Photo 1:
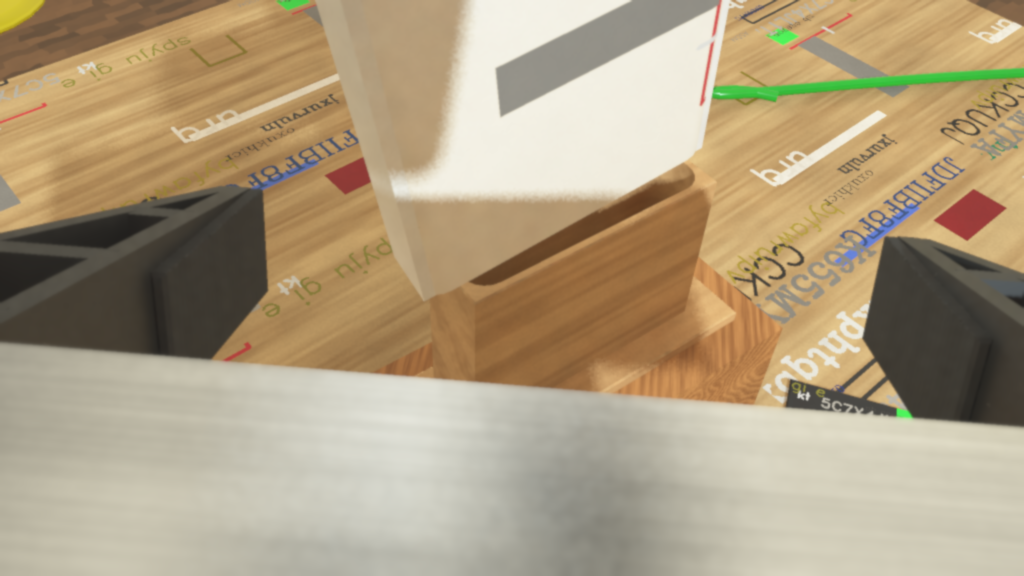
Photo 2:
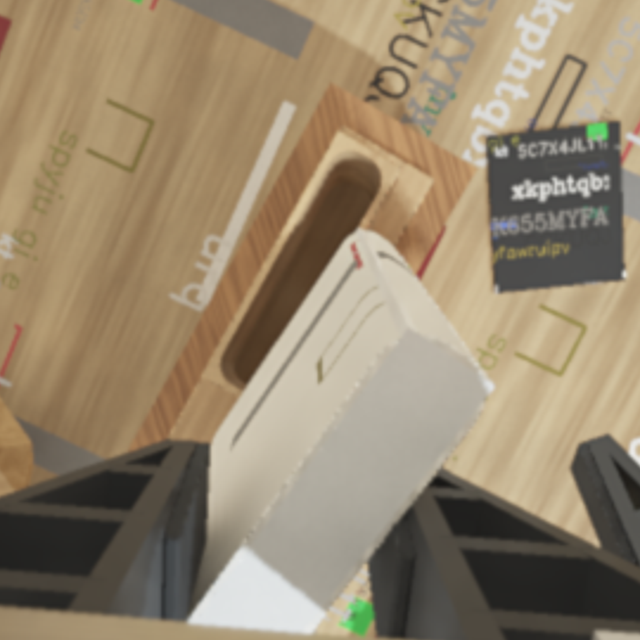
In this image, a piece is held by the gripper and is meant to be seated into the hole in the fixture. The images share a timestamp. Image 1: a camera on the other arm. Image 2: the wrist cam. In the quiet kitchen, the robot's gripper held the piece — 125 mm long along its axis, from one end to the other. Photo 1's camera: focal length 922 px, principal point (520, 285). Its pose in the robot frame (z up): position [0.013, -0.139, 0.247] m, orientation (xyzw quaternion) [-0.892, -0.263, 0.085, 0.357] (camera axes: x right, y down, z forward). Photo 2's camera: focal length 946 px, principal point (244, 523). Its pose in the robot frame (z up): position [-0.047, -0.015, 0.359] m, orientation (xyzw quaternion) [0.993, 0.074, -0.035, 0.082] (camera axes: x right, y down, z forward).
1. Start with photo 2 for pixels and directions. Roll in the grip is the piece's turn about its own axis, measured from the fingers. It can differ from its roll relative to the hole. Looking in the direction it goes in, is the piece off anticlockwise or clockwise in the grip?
clockwise
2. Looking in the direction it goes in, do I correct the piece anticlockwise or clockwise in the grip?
anticlockwise
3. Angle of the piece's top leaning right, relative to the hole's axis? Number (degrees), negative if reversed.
1
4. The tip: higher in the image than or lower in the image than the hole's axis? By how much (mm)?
lower, 22.4 mm
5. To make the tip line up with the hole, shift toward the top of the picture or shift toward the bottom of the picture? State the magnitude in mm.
up, 22.4 mm
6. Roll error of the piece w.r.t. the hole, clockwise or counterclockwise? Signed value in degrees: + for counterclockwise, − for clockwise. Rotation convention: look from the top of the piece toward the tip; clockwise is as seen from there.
-4
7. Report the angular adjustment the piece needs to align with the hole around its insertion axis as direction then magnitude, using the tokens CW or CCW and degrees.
CCW 4
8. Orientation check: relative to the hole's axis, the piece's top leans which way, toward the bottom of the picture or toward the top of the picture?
down
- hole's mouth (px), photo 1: (579, 214)
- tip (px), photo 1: (554, 199)
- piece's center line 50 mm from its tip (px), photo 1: (549, 14)
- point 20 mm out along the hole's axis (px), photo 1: (586, 148)
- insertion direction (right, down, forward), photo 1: [-0.04, 0.68, 0.73]
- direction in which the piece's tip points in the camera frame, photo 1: [0.05, 0.51, 0.86]
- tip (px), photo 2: (301, 357)
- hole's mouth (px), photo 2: (299, 274)
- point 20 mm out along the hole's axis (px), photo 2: (297, 266)
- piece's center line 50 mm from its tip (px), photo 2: (298, 412)
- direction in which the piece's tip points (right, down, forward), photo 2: [0.07, -0.38, 0.92]
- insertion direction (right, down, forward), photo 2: [0.08, -0.16, 0.98]
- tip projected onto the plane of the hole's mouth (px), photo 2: (303, 359)
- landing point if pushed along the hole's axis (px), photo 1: (547, 277)
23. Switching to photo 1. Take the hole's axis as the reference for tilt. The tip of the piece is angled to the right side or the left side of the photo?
It is angled to the right side.
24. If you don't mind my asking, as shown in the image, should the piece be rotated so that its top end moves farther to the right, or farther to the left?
Its top end should move 3° farther to the right.
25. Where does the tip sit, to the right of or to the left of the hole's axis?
left
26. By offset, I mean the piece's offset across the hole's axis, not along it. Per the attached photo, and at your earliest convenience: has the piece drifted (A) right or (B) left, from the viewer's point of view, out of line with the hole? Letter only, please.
B
